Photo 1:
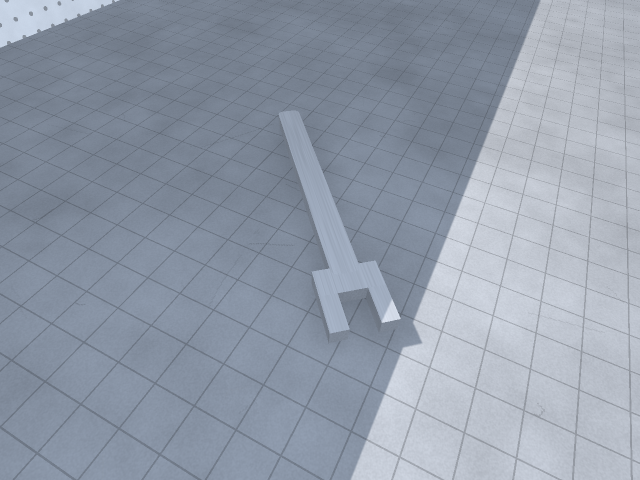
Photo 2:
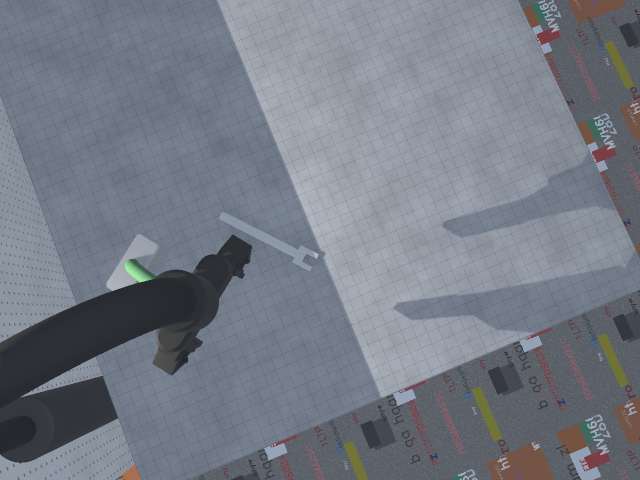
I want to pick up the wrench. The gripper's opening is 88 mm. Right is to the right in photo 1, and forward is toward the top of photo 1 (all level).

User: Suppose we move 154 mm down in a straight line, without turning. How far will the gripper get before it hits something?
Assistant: All the way
